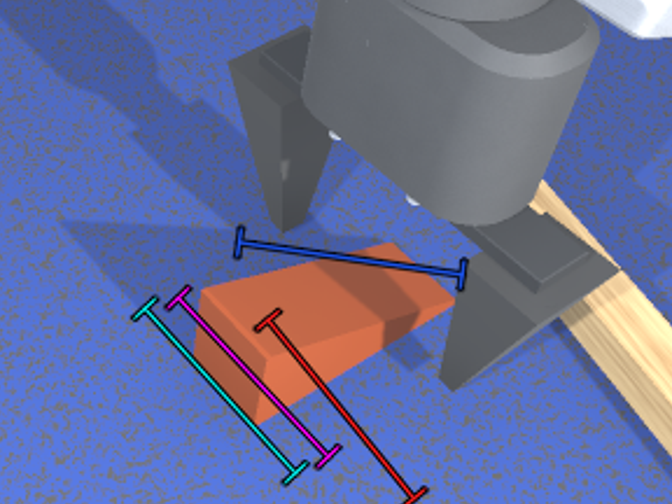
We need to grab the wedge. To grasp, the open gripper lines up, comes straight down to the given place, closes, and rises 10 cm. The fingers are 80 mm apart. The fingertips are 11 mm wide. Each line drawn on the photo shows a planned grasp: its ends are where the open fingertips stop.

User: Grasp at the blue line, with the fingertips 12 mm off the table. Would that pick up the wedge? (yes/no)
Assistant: no
